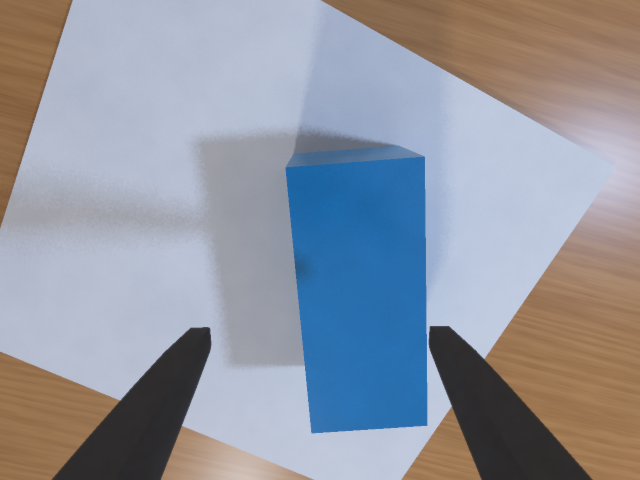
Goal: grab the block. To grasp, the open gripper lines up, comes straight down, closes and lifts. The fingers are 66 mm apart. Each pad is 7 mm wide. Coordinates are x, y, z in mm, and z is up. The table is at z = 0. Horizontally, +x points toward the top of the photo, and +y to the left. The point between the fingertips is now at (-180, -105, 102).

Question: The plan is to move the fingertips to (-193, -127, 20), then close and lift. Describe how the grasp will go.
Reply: It's held firmly, and lifts cleanly.

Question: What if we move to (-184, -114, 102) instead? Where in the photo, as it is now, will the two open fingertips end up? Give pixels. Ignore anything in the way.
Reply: (241, 345) and (457, 344)

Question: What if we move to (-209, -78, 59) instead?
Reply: (175, 347) and (334, 346)
